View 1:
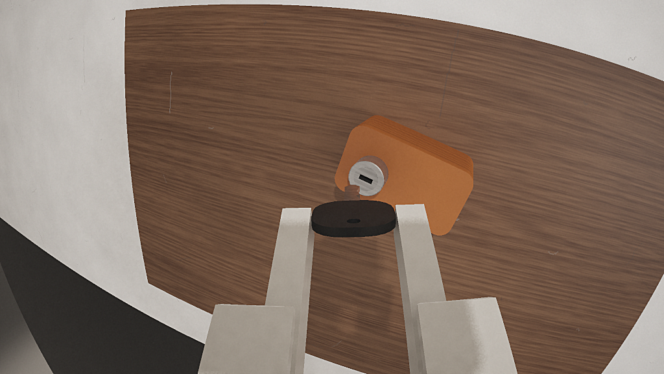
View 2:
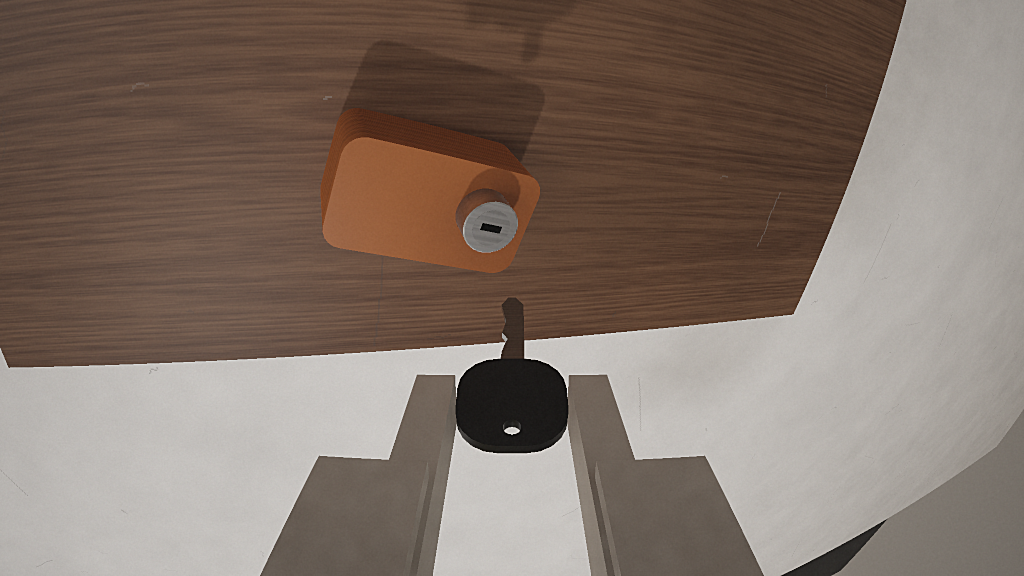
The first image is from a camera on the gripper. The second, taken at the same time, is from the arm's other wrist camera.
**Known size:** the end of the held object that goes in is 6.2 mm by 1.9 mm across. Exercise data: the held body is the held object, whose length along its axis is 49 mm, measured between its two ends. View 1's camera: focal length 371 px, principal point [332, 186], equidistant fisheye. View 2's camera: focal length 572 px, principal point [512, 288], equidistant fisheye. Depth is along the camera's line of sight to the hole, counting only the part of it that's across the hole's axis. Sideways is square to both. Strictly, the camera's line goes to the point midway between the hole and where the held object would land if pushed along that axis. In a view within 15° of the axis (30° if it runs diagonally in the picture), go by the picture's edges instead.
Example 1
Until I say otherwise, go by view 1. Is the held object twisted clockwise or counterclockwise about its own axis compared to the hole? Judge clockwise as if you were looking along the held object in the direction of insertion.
counterclockwise
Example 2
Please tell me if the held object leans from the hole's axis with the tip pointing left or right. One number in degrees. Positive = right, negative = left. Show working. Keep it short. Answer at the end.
Tip at [352, 187]
30 mm back along its center line: [353, 210]
If it were straight, that would be at [325, 218]
The difference has a component of 26.6 px right
At about 2.92 px/mm, that's 26.6 / 2.92 = 9.1 mm
Its tail end leans asin(9.1 / 30) = 18° that way, so its tip points left
Final answer: -18
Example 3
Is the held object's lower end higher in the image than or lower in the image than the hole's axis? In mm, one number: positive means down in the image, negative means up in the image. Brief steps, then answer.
Tip at [352, 187], hole at [365, 179]
Gap along the axis ≈ 28.8 mm
Pushed straight in, it lands at [370, 166]
Its miss has a component of 13.6 px up in the image
Scale that way ≈ 2.0 px/mm
Offset = 13.6 / 2.0 = 6.8 mm
Final answer: -6.8
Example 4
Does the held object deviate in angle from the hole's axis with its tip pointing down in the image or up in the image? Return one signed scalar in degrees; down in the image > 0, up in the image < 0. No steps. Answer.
+6
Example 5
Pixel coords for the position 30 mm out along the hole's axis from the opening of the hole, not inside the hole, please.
[346, 202]
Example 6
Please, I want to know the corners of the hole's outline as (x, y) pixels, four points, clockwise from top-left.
[360, 173], [373, 179], [371, 184], [358, 178]
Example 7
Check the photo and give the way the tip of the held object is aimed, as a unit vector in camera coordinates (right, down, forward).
[0.05, -0.26, 0.97]
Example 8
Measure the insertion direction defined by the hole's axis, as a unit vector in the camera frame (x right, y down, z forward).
[0.35, -0.34, 0.87]
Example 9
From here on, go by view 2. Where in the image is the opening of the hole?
[491, 228]
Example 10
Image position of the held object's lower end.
[511, 299]
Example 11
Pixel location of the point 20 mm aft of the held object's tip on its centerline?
[511, 353]
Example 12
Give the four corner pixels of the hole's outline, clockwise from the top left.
[482, 222], [502, 226], [499, 233], [479, 229]
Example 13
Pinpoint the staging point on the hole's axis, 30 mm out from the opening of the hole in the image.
[522, 280]
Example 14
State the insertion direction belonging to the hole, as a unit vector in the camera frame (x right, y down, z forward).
[-0.31, -0.55, 0.78]
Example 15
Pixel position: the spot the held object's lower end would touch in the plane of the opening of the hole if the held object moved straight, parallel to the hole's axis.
[483, 248]
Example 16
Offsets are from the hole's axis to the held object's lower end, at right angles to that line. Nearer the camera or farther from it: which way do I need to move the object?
Nearer the camera.
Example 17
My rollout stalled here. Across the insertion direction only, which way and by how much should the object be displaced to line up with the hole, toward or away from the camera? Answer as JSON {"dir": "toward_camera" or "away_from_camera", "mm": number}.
{"dir": "toward_camera", "mm": 5.0}
